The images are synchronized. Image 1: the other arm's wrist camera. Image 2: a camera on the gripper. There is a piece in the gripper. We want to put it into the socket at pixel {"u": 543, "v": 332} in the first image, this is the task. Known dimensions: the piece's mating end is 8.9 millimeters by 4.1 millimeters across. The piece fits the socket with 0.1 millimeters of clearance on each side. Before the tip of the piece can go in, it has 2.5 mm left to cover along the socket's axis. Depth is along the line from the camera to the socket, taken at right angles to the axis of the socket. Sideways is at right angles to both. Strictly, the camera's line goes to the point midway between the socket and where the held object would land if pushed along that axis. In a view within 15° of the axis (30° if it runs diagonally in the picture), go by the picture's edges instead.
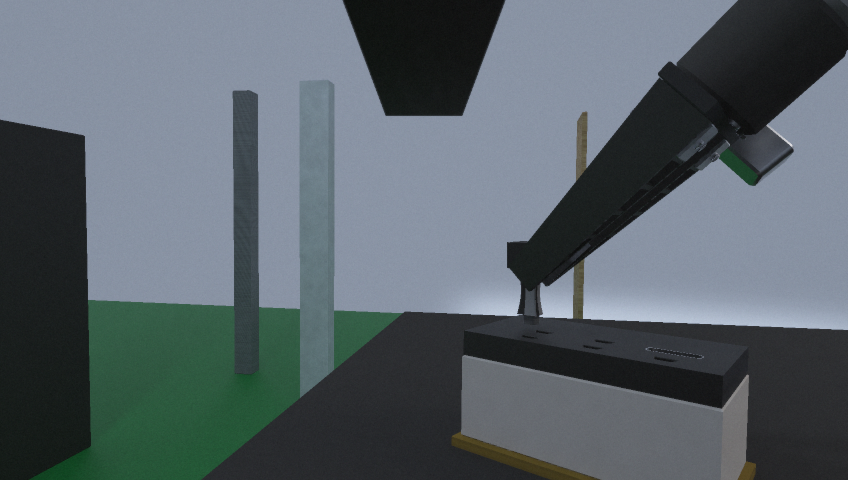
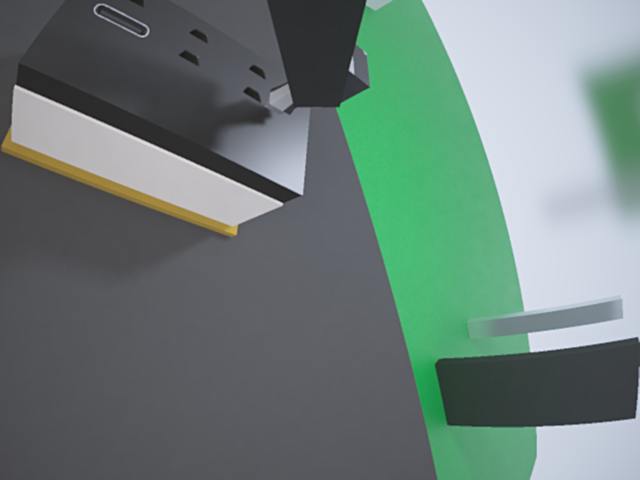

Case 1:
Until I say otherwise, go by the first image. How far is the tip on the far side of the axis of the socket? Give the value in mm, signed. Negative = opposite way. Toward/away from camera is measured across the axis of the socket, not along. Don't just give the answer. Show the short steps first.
The first image: tip at [529, 323], socket at [543, 332]
The second image: tip at [272, 107], socket at [253, 93]
Let g be the gap along the axis, d the offset away from the first image's camera, and s the offset to the right in the first image
s ≈ -6.8 mm
In the first image it looks 3.9 mm out along the axis: 0.98 g + 0.21 d = 3.9
In the second image it looks 9.8 mm across the axis (down is positive): 0.82 d - 0.57 s = 9.8
Solving: g = 2.4 mm, d = 7.2 mm
=> 7.2
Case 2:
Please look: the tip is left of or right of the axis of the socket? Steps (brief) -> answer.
Tip at [529, 323], socket at [543, 332]
Gap along the axis ≈ 2.5 mm
Pushed straight in, it lands at [529, 328]
Its miss has a component of 13.4 px left
Scale that way ≈ 1.98 px/mm
Offset = 13.4 / 1.98 = 6.8 mm
=> left
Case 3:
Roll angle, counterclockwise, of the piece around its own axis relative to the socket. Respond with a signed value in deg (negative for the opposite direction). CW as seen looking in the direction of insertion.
4
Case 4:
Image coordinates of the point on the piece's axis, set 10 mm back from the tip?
[530, 304]
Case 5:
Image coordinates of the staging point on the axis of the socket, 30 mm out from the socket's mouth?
[544, 273]
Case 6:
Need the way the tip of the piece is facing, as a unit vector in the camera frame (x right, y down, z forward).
[-0.01, 1.00, 0.05]
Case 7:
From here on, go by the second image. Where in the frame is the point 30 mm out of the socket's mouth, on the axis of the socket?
[303, 56]
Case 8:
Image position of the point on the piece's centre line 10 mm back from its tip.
[288, 96]
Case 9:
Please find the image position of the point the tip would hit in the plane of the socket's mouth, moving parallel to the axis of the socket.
[269, 109]
